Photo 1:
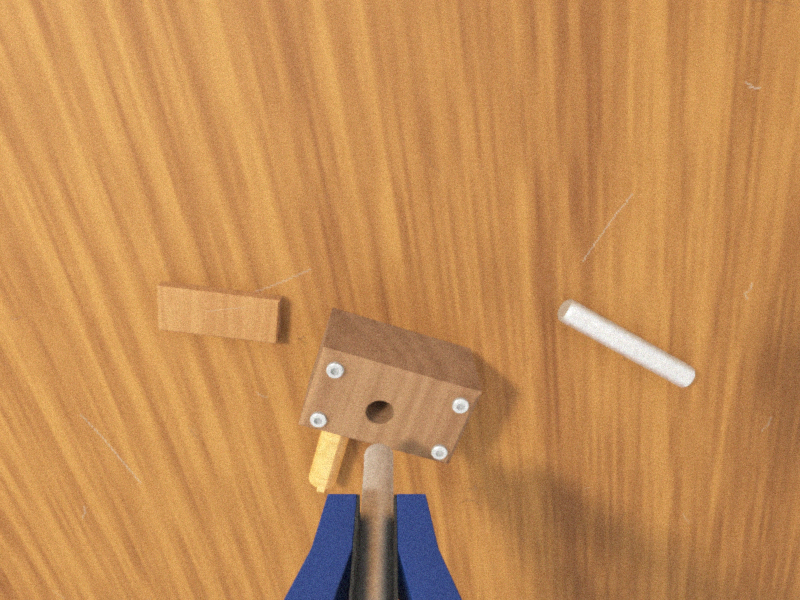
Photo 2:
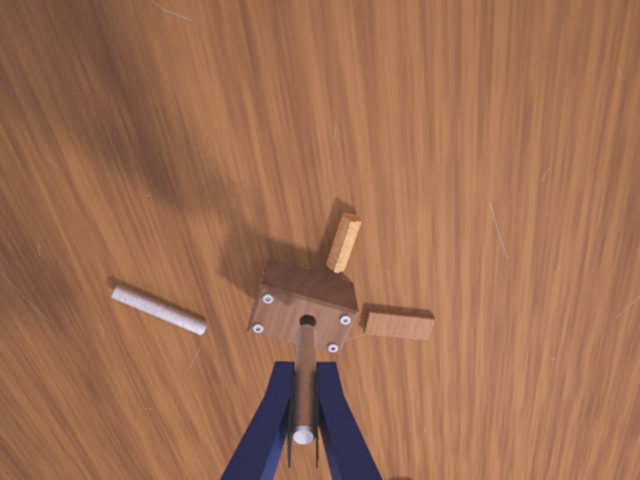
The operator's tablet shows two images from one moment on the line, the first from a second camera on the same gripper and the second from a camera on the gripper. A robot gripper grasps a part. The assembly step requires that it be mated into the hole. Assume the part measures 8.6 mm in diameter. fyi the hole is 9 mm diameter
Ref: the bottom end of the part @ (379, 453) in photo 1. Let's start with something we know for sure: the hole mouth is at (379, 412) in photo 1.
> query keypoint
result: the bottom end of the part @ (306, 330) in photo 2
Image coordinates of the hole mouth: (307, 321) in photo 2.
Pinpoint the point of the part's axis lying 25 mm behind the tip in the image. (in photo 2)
(305, 369)
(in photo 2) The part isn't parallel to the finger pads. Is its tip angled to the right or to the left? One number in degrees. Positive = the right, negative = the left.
0
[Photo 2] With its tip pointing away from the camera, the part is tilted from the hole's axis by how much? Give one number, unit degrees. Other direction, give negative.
0
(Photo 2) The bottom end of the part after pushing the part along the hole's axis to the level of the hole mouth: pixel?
(307, 313)
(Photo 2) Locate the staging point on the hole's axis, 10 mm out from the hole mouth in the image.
(307, 334)
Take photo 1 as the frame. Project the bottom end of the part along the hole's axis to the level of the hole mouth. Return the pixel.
(379, 426)
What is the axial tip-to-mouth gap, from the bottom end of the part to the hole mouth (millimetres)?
13.5 mm
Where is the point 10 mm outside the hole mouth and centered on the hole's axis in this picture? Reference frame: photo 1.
(379, 432)
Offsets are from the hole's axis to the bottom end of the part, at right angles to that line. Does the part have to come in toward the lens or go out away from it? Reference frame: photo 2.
out
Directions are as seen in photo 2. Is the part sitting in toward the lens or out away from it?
in
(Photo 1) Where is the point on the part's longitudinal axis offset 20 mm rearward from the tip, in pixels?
(377, 501)
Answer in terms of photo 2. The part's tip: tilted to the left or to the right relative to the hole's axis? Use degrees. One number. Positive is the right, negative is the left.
0
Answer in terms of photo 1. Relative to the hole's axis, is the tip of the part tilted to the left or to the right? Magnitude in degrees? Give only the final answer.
0 degrees
